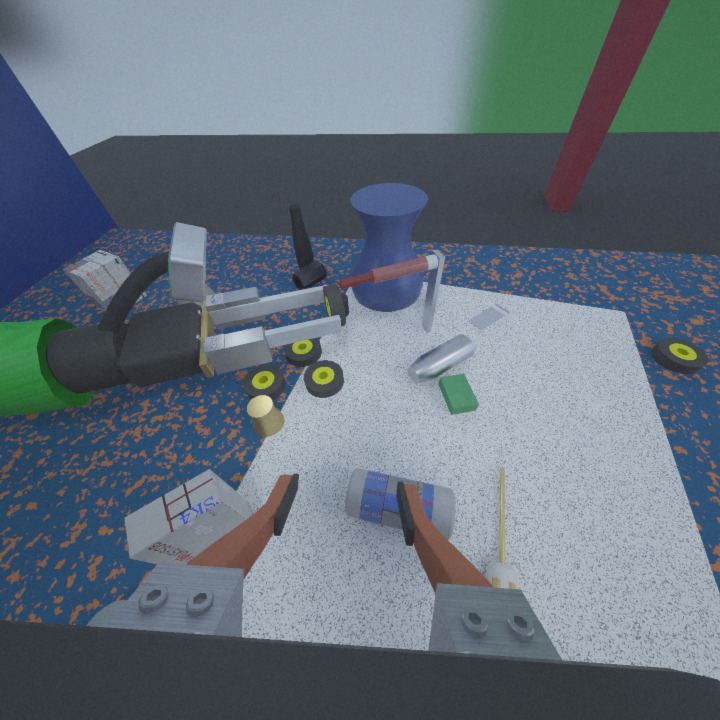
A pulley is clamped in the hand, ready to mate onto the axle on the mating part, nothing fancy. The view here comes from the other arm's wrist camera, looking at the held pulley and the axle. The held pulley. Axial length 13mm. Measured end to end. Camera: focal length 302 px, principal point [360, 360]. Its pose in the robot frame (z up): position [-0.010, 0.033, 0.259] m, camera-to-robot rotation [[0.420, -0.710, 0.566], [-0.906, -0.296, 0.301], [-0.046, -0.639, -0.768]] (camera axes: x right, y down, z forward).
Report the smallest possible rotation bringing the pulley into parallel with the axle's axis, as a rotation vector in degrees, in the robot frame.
[-1, -1, 2]
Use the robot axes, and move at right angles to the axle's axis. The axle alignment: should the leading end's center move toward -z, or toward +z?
+z
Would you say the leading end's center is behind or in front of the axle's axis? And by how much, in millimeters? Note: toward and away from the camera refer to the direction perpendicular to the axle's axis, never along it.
Can't tell exactly from this view: probably between 6.0 mm behind and 28.0 mm behind. A closer look or another angle would help.
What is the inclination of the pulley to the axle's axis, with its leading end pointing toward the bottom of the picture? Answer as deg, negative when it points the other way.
3
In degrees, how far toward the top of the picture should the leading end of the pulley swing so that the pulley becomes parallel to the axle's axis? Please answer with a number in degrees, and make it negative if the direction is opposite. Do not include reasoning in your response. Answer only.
3
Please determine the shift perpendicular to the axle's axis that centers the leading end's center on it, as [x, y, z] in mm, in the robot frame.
[0.8, 0.8, 23.3]
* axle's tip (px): [340, 284]
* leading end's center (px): [340, 305]
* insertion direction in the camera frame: [0.94, -0.28, 0.18]
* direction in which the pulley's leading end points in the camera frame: [0.95, -0.24, 0.18]
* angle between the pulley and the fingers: 0°
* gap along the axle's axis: 2.6 mm
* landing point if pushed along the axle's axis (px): [342, 304]
